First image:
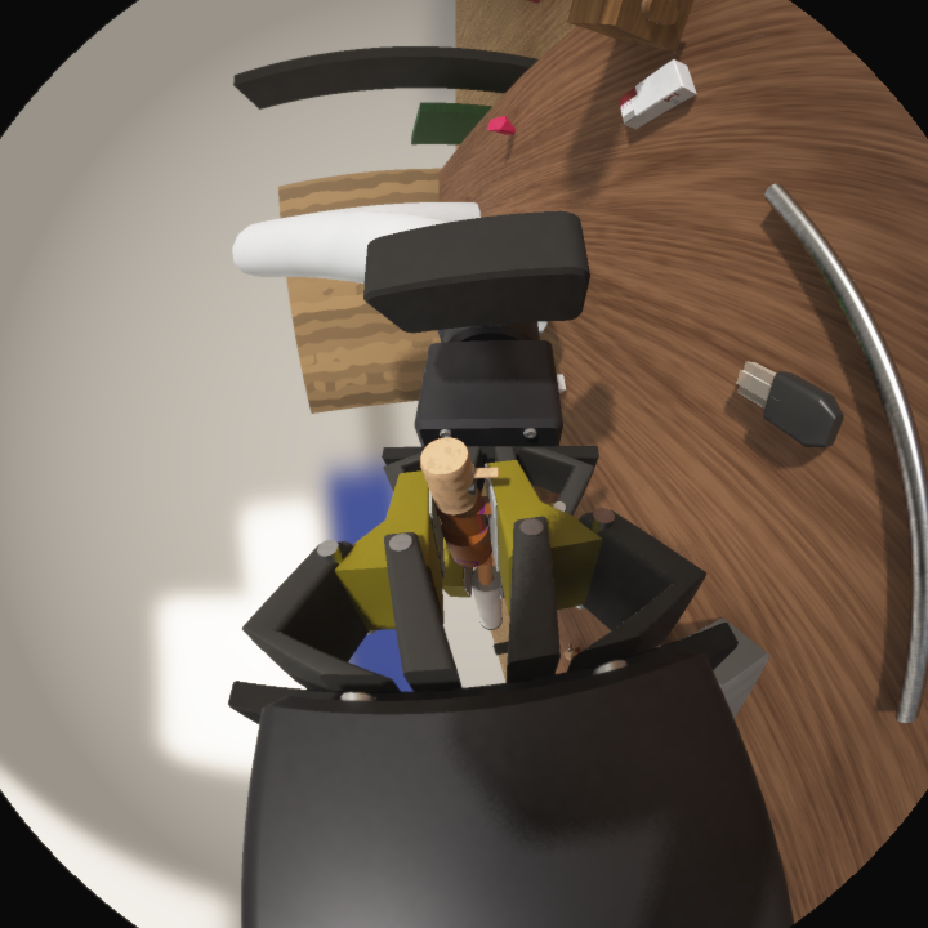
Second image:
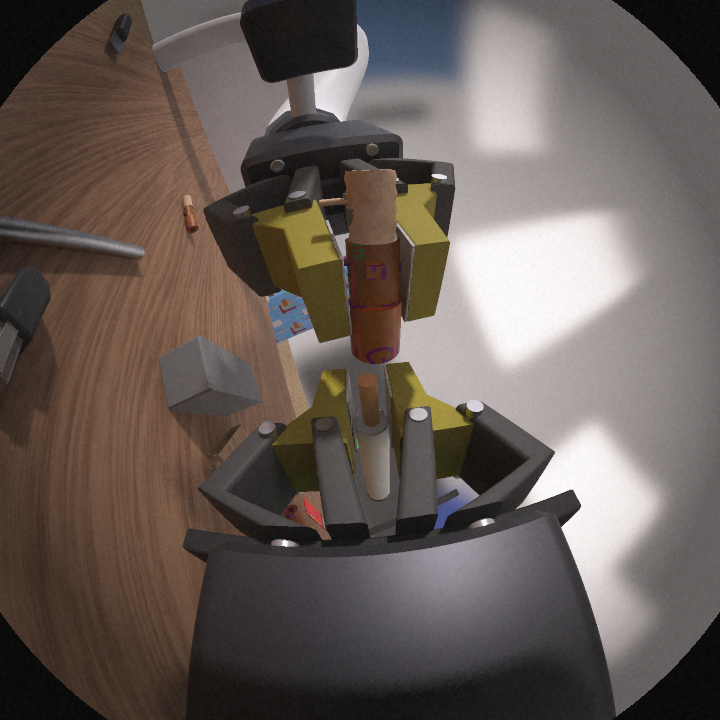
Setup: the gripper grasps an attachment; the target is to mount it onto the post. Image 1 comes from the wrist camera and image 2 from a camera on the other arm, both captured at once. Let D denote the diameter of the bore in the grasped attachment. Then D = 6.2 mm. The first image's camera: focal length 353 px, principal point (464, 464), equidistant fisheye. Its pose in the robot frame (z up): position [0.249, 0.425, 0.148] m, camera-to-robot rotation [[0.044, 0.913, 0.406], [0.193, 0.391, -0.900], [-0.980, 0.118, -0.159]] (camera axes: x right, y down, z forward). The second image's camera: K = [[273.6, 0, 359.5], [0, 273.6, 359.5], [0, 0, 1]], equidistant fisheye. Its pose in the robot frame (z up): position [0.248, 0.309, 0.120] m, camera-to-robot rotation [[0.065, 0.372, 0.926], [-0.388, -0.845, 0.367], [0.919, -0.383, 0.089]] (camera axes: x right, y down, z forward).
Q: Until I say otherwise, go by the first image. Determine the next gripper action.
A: Tilt the attachment's back end 3 deg right, pivoting on its leading end. Shift the attachment 3.4 mm right and 0.8 mm to the far side. Then push it straight on.
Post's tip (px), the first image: (483, 557)
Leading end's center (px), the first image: (471, 548)
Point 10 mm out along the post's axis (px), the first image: (481, 544)
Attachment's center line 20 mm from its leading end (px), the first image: (462, 517)
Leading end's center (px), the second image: (375, 348)
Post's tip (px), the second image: (367, 379)
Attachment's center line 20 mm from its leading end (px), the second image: (374, 282)
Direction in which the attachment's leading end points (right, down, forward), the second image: [0.05, 0.76, 0.64]
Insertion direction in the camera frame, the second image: [0.09, 0.75, 0.66]
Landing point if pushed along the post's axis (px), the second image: (377, 375)
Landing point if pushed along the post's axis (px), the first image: (474, 561)
